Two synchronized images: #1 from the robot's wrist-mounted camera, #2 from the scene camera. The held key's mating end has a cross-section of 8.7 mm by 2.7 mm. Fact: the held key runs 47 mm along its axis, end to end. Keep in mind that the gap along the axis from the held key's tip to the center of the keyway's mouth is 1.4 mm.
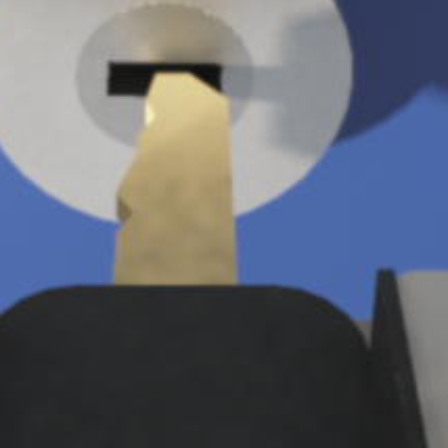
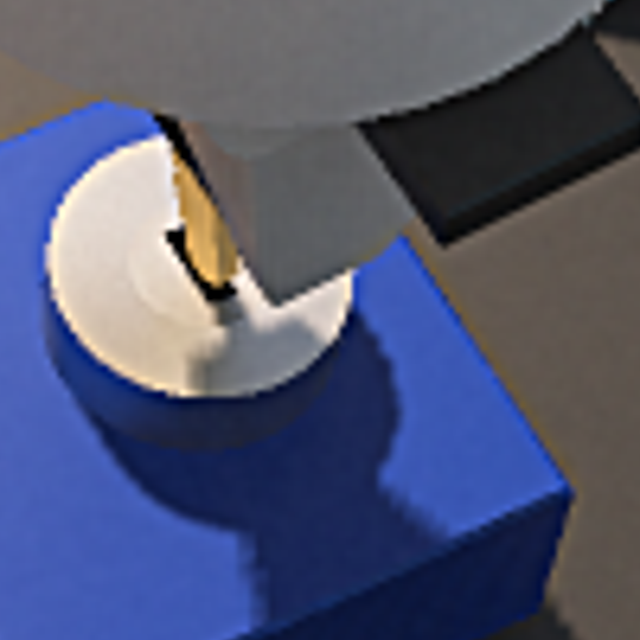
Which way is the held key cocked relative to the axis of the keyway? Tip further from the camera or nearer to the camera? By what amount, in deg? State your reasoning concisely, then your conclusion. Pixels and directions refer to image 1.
If it were straight, the held key would be seen about 34° from end-on
It's seen about 42° from end-on
Its rear end leans 42 - 34 = 8° further from the camera, so its tip points nearer to the camera
Answer: 8° nearer
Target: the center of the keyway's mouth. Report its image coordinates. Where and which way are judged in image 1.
(164, 79)
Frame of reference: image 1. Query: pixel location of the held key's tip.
(172, 87)
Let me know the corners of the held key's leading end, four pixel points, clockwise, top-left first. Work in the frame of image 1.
(156, 74), (188, 74), (188, 99), (156, 99)
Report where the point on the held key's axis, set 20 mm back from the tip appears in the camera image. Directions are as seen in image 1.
(173, 282)
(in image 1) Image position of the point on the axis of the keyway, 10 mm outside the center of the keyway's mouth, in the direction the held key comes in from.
(163, 154)
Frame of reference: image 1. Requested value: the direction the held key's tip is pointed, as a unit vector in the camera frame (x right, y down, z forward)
[0.00, -0.56, 0.83]
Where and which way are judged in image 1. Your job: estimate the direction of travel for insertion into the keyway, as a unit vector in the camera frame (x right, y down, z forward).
[0.00, -0.44, 0.90]
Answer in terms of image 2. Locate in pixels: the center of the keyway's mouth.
(200, 264)
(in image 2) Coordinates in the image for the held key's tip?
(207, 261)
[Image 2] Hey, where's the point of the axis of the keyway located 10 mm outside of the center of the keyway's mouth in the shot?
(210, 211)
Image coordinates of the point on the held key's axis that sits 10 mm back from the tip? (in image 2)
(205, 214)
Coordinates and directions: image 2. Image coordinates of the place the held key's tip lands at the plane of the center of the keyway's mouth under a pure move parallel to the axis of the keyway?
(205, 268)
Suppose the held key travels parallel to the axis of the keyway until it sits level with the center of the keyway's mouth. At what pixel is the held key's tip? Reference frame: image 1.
(172, 77)
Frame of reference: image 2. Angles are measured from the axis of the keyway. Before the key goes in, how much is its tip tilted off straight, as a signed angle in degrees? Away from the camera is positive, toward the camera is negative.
+5°
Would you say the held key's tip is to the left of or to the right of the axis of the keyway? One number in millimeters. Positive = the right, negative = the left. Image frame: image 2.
0.6
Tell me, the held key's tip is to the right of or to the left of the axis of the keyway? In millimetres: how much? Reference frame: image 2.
0.6 mm right
